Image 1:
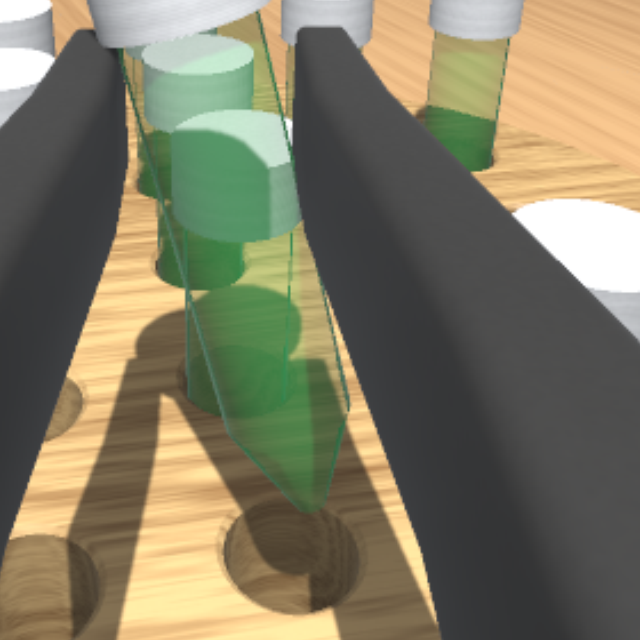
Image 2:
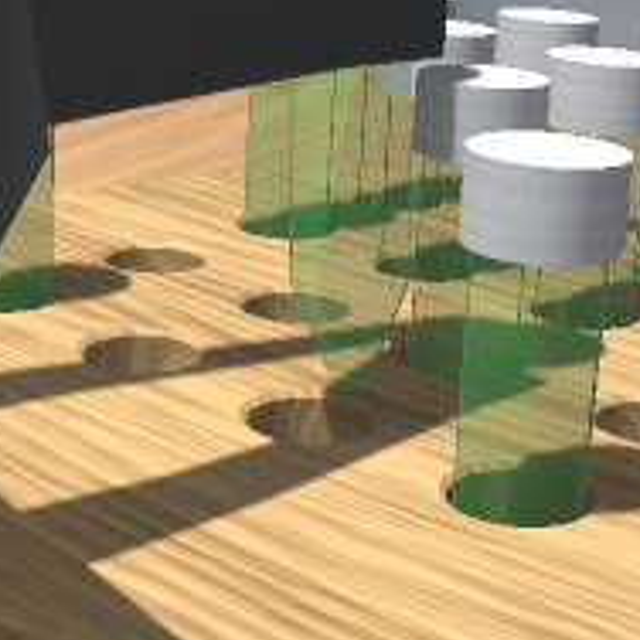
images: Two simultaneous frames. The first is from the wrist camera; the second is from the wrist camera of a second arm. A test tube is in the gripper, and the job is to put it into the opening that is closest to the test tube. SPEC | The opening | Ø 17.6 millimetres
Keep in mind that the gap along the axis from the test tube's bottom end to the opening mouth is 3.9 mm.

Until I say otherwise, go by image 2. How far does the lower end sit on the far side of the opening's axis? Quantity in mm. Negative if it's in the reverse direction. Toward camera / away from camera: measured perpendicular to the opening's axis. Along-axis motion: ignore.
+0.4
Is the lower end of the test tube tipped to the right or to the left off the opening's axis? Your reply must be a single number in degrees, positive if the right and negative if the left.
+2.5
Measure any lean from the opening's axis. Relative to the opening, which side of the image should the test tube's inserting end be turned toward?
Left
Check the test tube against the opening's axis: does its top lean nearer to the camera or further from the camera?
further
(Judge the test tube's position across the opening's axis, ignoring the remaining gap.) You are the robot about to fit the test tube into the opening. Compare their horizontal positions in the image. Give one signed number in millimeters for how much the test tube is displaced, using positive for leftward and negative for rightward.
-4.8 mm
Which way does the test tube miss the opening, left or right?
right
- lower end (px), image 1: (310, 501)
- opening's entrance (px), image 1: (291, 547)
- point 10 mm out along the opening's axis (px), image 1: (294, 491)
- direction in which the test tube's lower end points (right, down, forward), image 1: [0.25, 0.91, 0.31]
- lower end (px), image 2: (349, 389)
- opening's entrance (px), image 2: (311, 415)
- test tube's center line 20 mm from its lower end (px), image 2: (350, 238)
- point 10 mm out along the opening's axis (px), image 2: (315, 345)
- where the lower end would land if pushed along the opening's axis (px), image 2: (347, 416)
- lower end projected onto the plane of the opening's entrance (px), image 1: (309, 522)
